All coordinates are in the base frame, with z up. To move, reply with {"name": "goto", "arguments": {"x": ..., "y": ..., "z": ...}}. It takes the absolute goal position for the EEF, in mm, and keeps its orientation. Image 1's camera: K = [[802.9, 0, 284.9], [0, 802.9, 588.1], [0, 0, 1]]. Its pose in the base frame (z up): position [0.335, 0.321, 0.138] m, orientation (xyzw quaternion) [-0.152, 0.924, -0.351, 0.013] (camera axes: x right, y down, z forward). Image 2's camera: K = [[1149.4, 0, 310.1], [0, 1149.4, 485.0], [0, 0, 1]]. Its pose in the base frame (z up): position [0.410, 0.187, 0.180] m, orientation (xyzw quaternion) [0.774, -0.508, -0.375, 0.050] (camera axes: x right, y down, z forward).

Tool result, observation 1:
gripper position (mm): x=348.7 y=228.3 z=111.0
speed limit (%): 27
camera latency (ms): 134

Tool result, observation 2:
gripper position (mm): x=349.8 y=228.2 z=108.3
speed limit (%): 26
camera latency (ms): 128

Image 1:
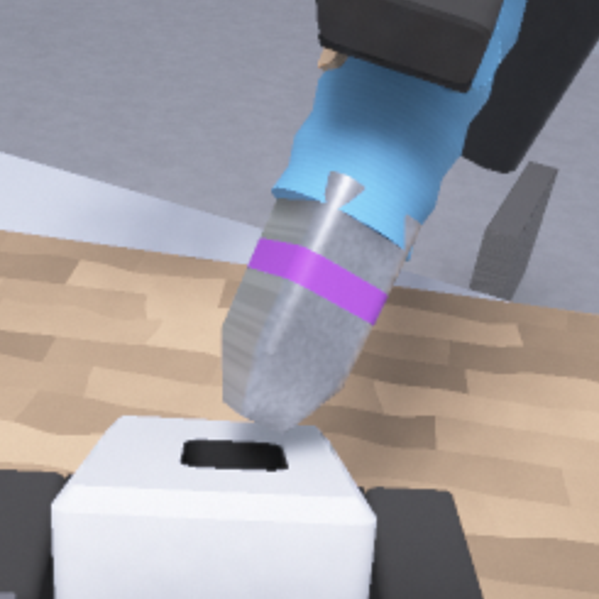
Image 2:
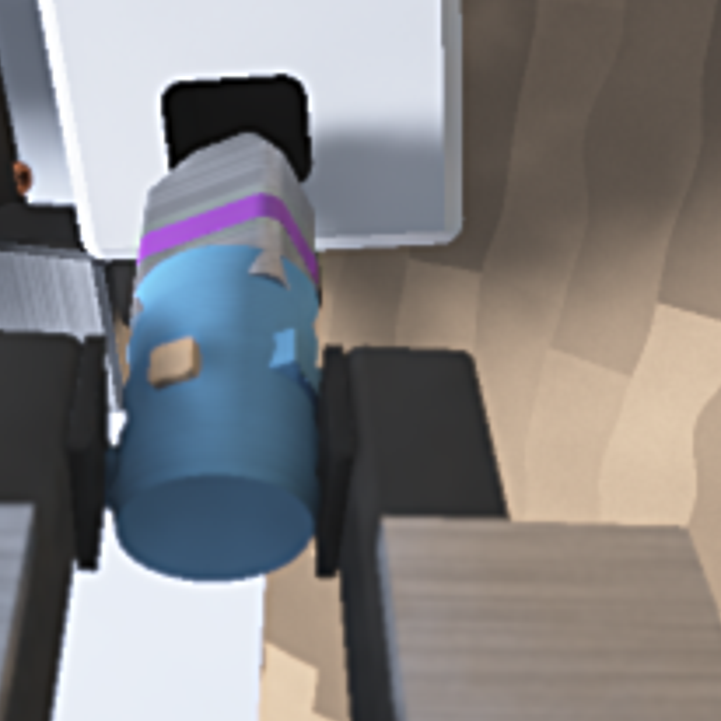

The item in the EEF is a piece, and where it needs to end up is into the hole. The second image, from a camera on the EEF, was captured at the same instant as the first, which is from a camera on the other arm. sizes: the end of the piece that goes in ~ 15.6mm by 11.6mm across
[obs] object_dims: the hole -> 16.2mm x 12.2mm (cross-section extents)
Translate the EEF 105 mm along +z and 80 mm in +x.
{"name": "goto", "arguments": {"x": 429.8, "y": 228.2, "z": 213.3}}

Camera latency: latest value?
128 ms
